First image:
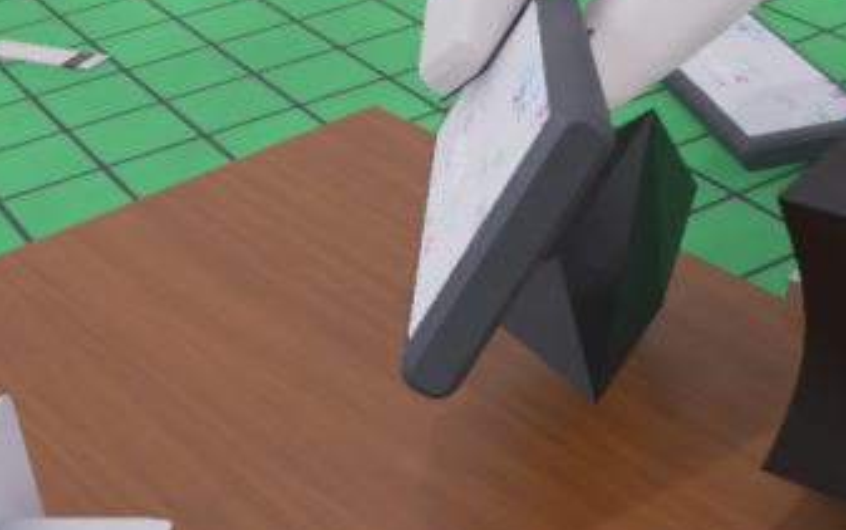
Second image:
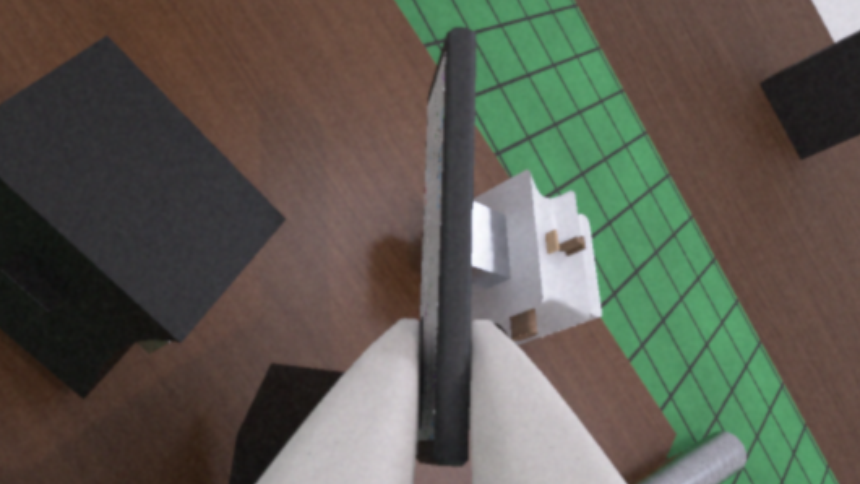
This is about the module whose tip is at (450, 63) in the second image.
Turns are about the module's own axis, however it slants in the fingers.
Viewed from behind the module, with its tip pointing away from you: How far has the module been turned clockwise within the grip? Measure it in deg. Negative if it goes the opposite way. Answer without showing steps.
9

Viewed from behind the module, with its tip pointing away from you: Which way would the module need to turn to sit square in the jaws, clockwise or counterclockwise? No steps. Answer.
Counterclockwise

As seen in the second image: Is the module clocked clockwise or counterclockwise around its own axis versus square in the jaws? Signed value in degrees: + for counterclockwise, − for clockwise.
-9
